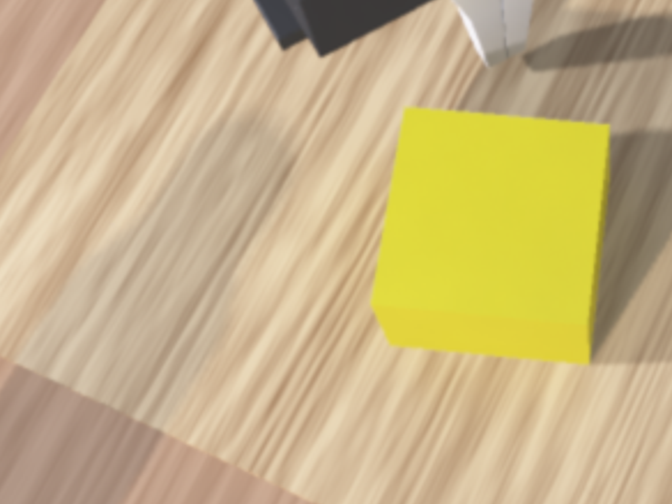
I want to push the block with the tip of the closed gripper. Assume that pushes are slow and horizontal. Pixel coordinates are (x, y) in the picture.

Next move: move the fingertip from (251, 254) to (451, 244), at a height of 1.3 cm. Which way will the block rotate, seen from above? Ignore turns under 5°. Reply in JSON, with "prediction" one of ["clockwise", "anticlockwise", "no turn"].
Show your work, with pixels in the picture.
In the picture, it goes mostly right.
The center of mass is at (497, 237). Projected to the push's height, it's at (499, 243).
The push's line passes through the center of mass.
Pushing right, through the center of mass, slides it with almost no turn.
Answer: {"prediction": "no turn"}
